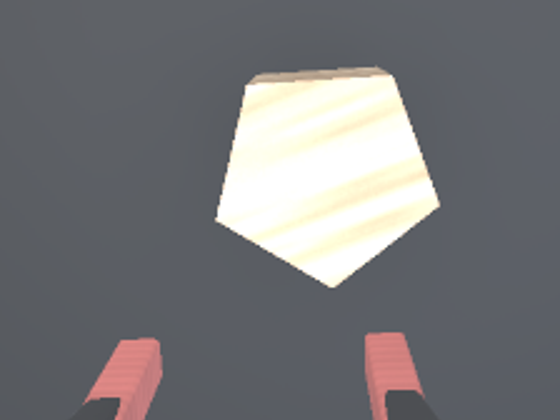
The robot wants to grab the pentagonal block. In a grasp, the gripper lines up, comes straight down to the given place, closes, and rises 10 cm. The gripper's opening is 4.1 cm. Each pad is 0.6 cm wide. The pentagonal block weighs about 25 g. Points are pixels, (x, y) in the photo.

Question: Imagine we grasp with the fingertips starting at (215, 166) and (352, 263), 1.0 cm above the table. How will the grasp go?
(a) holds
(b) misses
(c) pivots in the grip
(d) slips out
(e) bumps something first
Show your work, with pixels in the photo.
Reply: Way in: clear.
The fingers overlap it by 1.9 cm from their tips.
Width at the pads: 3.2 cm
Once gripped, the pads press on it about 20° from head-on.
Weight: about 25 g
Center of mass: (323, 162), 1.8 cm horizontally from the middle of where it's gripped
The pads can hold that.
Answer: a
